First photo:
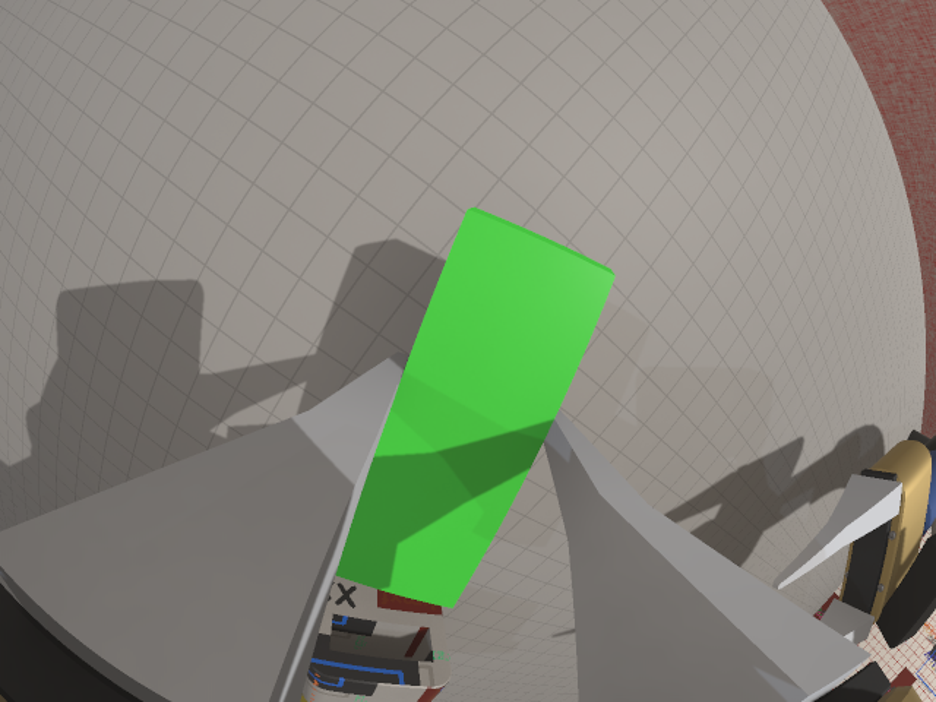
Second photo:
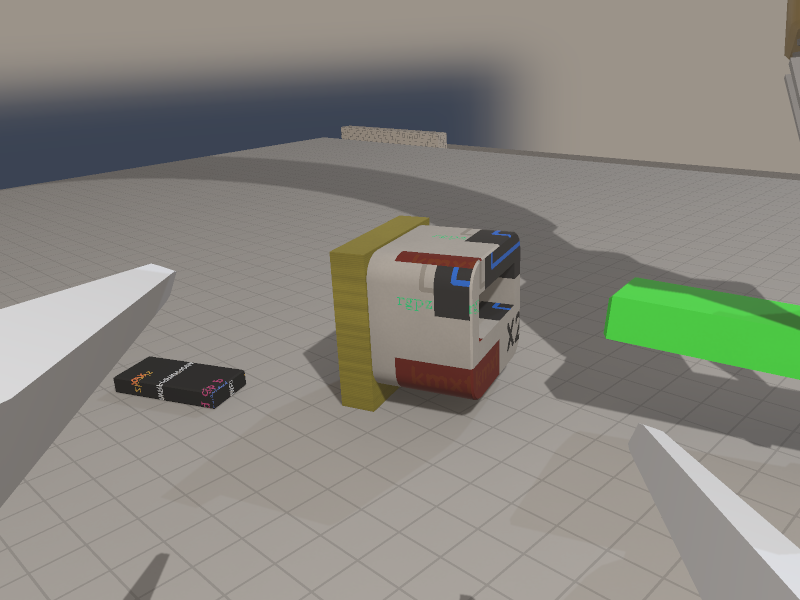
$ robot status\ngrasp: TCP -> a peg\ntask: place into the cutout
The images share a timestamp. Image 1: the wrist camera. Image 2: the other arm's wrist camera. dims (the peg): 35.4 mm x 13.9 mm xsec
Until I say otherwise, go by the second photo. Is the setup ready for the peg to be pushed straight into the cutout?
No. Swing the peg's back end 4.6° up in the image, pivoting on its tip. Twist it 7.7° counterclockwise, as seen from its back end. Move the peg 2.9 mm down in the image and 3.4 mm towards the camera. Then guide it straight in.
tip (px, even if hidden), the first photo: (395, 580)
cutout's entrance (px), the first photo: (382, 639)
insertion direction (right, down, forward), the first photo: [-0.33, 0.91, 0.23]
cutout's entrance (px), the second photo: (497, 300)
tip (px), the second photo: (617, 305)
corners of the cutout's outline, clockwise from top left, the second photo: (478, 295), (514, 262), (514, 304), (479, 342)
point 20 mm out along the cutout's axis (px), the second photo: (553, 306)
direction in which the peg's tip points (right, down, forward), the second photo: [-0.87, -0.19, 0.45]
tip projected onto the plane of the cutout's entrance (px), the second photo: (501, 292)
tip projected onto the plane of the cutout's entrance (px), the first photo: (371, 641)
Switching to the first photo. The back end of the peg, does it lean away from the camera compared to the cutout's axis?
yes
